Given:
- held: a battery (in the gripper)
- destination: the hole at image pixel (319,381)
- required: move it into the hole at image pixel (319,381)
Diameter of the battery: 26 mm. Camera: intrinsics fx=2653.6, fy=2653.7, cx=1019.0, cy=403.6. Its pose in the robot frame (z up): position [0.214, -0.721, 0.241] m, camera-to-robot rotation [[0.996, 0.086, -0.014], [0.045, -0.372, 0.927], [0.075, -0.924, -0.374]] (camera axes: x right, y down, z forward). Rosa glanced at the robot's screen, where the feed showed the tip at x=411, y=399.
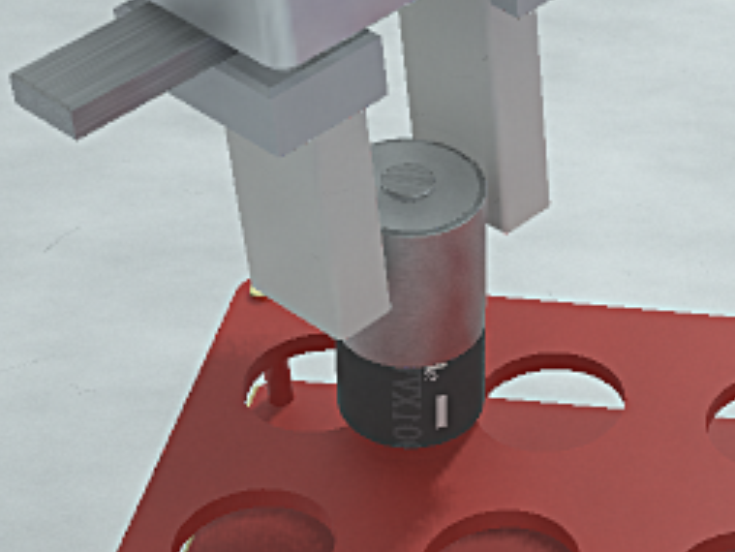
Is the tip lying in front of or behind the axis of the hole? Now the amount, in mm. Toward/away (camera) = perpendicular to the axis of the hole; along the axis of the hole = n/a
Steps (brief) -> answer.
Tip at x=411, y=399, hole at x=319, y=381
Gap along the axis ≈ 2.8 mm
Pushed straight in, it lands at x=412, y=410
Its miss has a component of 41.3 px toward the viewer
Scale that way ≈ 3.61 px/mm
Offset = 41.3 / 3.61 = 11.4 mm
Final answer: In front, 11.4 mm

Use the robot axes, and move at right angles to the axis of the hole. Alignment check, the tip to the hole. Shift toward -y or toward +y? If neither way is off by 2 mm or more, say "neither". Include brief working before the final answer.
Move to the right ≈ -15.6 mm, along [0.94, 0.31, 0.11]
Move away from the viewer ≈ 11.4 mm, along [-0.33, 0.89, 0.32]
y: -15.6 × 0.31 + 11.4 × 0.89 = 5.3 mm
Final answer: +y

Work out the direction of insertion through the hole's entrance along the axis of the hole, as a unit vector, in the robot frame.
[0.00, 0.34, -0.94]

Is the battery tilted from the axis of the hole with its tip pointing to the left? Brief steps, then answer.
Tip at x=411, y=399
50 mm back along its center line: x=408, y=185
If it were straight, that would be at x=382, y=177
The difference has a component of 23.9 px to the right
At about 6.1 px/mm, that's 23.9 / 6.1 = 3.9 mm
Its tail end leans asin(3.9 / 50) = 4° that way, so its tip points to the left
Final answer: Yes

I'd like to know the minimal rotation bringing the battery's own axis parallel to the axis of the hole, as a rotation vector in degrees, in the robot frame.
[-1, -5, -2]

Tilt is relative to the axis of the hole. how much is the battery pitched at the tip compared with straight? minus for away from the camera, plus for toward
-3°

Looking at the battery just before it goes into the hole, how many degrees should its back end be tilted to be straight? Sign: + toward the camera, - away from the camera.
-3°

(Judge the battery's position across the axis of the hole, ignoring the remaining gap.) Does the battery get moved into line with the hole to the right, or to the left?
left

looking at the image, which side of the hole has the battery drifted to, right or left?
right

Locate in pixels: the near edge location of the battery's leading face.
x=419, y=449

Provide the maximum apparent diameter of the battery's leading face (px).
147 px

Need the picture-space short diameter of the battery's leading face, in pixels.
99 px

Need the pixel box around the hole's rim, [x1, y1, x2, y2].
[242, 333, 395, 431]

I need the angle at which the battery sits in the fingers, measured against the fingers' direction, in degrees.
5°

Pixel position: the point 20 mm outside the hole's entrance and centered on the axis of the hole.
x=305, y=297

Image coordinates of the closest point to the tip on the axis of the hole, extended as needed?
x=317, y=370
